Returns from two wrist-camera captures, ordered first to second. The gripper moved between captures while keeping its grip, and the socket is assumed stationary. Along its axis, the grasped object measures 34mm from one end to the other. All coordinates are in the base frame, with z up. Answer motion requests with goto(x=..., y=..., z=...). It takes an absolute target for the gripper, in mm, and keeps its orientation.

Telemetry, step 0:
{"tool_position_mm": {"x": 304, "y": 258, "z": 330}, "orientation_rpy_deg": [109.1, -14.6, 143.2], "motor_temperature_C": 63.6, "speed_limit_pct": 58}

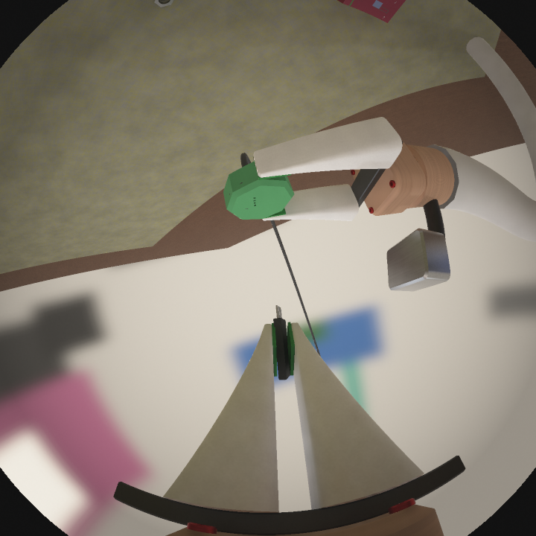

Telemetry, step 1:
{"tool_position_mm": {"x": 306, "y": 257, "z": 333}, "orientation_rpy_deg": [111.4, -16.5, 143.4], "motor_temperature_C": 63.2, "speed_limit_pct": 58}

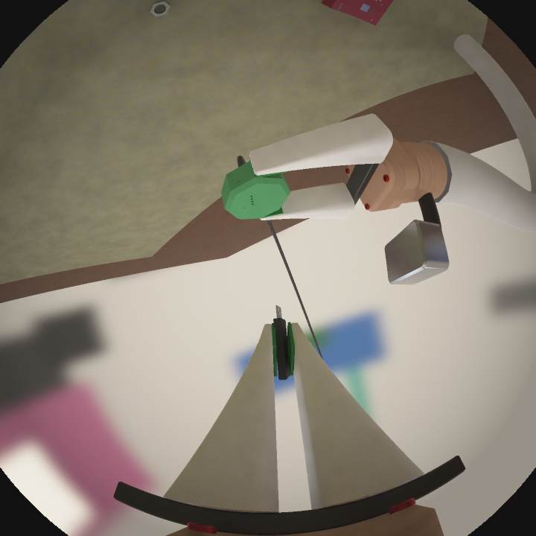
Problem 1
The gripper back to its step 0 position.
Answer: goto(x=304, y=258, z=330)
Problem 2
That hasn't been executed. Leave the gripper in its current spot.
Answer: goto(x=306, y=257, z=333)
